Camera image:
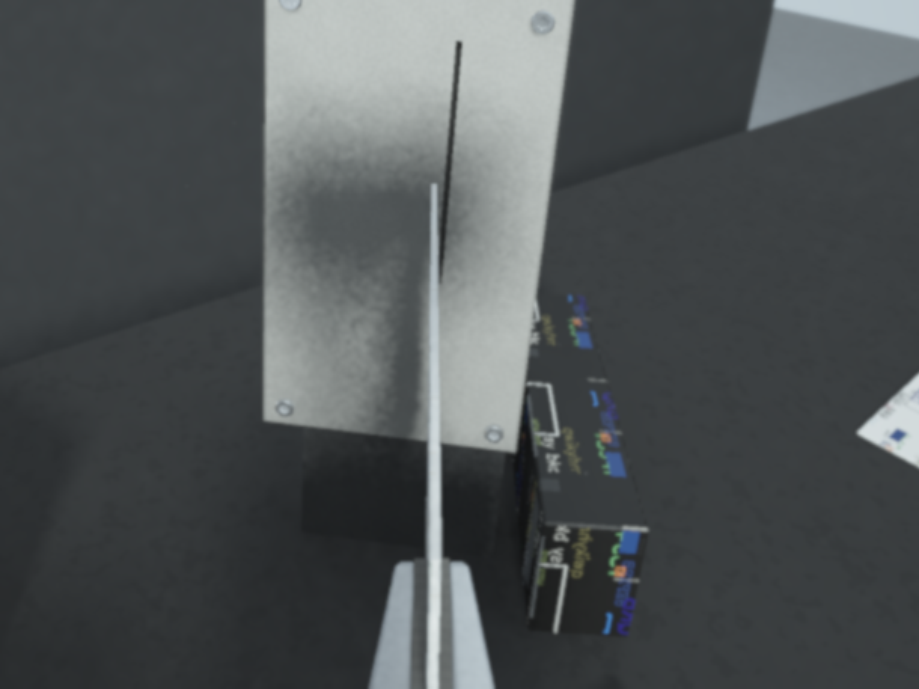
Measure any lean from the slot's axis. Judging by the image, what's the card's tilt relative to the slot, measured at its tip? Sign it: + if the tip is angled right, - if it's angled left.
-6°
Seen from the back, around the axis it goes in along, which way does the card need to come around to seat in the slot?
Clockwise
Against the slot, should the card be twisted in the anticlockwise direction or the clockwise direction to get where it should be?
clockwise
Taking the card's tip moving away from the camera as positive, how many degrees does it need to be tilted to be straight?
-3°
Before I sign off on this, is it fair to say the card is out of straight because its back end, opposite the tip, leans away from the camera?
No
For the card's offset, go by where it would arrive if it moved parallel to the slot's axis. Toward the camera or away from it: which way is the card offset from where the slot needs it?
Away
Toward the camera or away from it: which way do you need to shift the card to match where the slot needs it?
Toward
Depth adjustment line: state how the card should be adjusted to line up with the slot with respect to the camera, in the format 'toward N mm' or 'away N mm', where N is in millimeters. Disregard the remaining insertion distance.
toward 19 mm
